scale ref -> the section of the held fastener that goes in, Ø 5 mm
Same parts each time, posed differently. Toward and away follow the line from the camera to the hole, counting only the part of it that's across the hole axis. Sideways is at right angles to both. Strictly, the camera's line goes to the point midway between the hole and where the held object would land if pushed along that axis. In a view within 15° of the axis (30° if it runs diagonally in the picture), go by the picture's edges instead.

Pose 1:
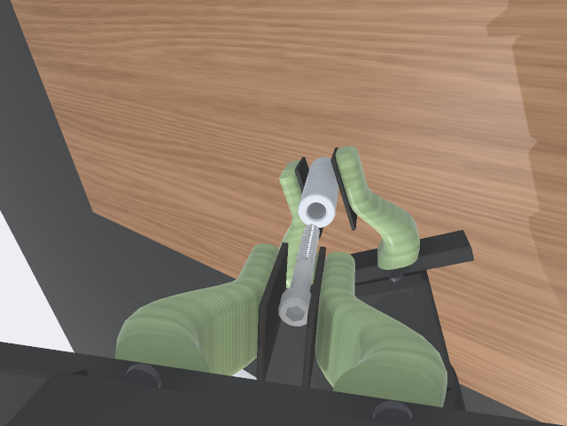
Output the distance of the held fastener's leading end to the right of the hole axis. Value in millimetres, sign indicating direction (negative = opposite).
-0.3
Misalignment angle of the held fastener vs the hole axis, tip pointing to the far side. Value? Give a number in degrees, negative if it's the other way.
0
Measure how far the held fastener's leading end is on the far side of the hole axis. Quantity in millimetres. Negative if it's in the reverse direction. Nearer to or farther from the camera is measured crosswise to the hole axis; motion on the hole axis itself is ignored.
0.3
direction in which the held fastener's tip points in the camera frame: [0.15, -0.44, 0.89]

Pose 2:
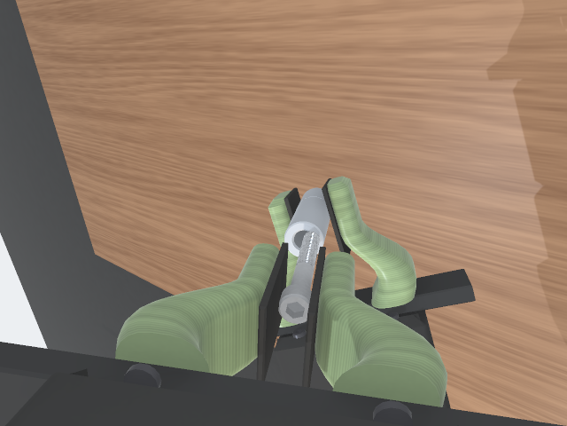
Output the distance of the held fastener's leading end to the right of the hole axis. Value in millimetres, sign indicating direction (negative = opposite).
2.1
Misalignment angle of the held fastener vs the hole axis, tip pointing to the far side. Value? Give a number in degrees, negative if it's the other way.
-1
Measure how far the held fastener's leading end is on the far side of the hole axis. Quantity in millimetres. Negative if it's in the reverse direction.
-1.6
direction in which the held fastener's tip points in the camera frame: [0.15, -0.36, 0.92]

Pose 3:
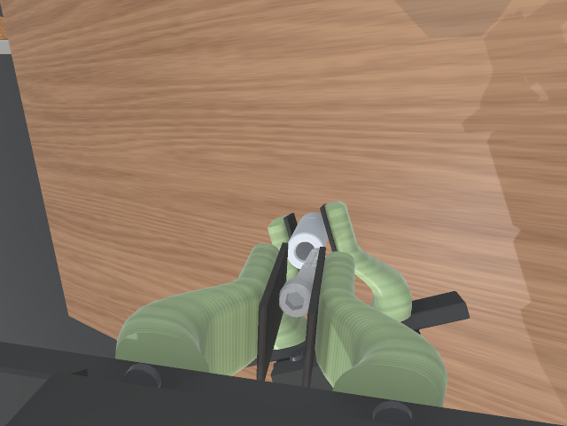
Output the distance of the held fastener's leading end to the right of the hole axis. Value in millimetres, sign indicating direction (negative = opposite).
4.1
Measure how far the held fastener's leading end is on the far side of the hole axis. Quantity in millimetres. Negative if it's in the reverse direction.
-1.4
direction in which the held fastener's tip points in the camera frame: [0.21, -0.17, 0.96]

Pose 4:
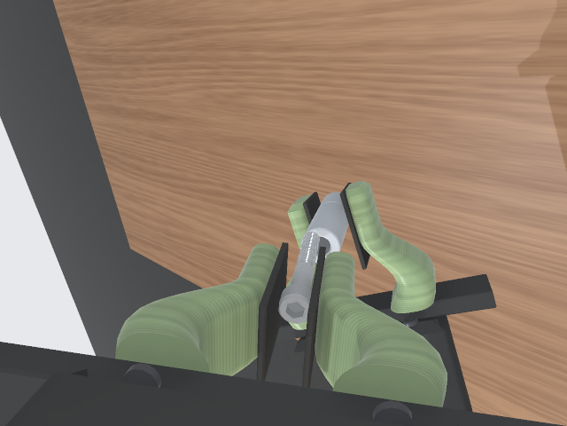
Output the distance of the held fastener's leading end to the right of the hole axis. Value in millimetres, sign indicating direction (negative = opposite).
-3.4
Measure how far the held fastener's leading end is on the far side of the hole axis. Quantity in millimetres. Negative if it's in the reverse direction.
-2.6
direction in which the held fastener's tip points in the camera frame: [0.15, -0.36, 0.92]

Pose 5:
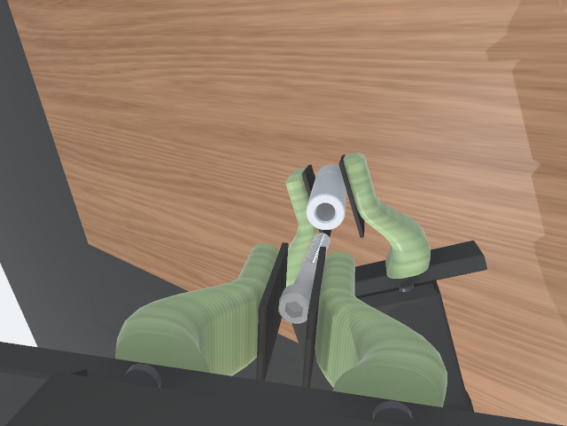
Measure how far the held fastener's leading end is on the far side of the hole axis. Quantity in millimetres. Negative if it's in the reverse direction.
5.5
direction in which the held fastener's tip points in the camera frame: [0.24, -0.34, 0.91]

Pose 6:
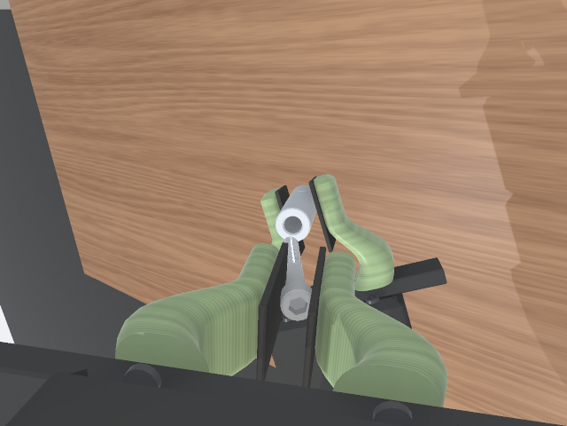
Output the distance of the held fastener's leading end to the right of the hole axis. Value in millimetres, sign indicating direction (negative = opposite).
1.7
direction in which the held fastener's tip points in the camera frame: [-0.03, -0.29, 0.96]

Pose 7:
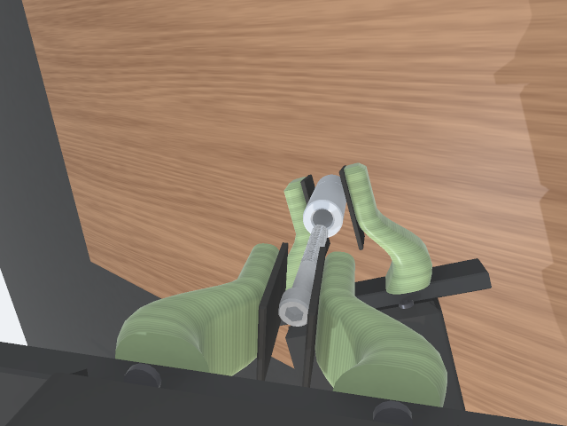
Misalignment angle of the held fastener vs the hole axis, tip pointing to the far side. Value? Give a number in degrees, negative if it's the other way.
-10
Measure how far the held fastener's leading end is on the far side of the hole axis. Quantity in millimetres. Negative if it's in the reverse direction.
2.9
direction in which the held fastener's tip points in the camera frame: [0.22, -0.44, 0.87]

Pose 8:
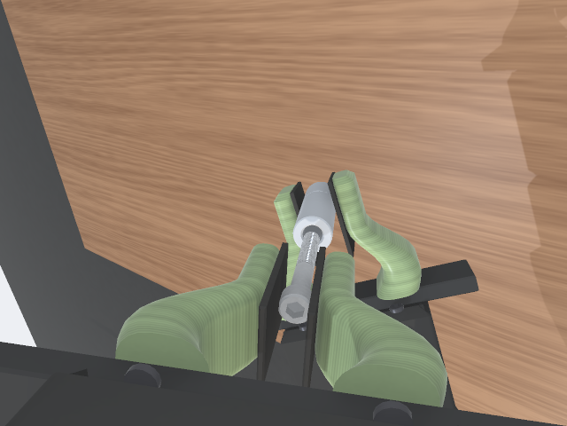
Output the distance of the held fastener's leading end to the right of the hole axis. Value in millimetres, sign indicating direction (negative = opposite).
0.0
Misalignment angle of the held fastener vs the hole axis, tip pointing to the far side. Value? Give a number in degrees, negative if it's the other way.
0
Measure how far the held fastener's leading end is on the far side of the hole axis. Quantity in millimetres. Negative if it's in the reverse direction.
0.0
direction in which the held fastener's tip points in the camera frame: [0.15, -0.36, 0.92]
